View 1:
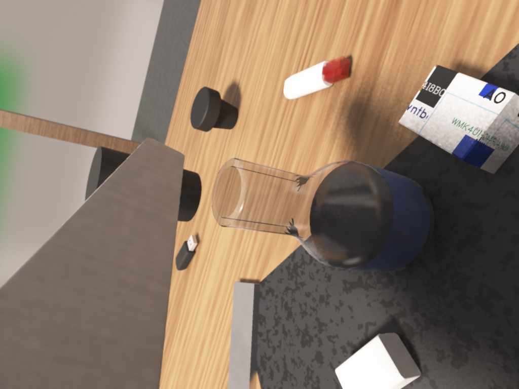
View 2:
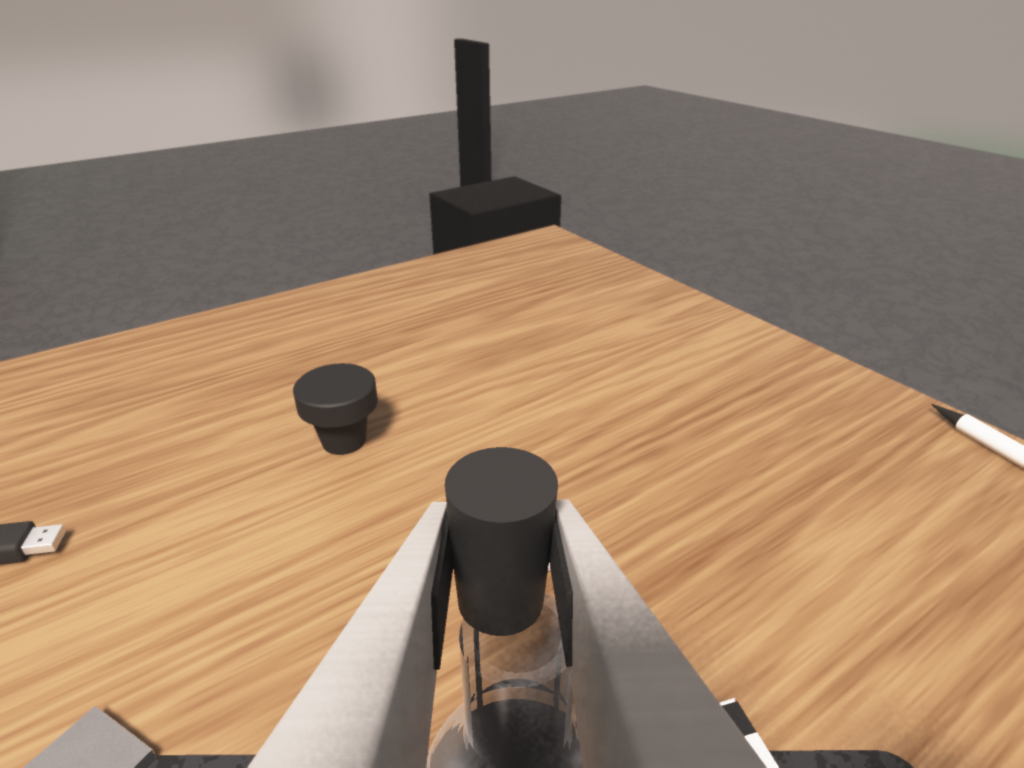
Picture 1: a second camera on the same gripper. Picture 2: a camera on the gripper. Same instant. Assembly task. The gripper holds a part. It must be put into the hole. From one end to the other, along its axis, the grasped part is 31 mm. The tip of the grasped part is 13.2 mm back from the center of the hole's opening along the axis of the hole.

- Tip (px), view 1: (190, 196)
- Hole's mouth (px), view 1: (227, 191)
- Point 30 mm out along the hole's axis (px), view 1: (144, 176)
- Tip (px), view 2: (500, 599)
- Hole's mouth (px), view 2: (518, 632)
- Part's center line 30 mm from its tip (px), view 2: (501, 486)
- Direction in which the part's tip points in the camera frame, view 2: [-0.01, 0.84, 0.54]
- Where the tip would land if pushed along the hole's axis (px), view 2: (501, 641)
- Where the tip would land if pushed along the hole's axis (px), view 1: (223, 202)

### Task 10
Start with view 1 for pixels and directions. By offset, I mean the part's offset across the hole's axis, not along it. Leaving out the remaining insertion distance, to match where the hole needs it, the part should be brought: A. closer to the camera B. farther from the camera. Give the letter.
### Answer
A

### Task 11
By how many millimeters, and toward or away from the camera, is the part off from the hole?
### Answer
1 mm away from the camera.

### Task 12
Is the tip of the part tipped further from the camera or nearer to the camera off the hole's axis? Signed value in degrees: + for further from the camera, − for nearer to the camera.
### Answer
1

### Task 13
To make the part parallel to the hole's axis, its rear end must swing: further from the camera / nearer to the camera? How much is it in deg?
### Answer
Further, 1°

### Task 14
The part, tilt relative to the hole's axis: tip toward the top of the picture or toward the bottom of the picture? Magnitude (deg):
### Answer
Down, 1°

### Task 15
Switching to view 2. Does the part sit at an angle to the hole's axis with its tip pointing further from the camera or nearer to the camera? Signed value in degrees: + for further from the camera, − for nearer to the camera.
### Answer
0
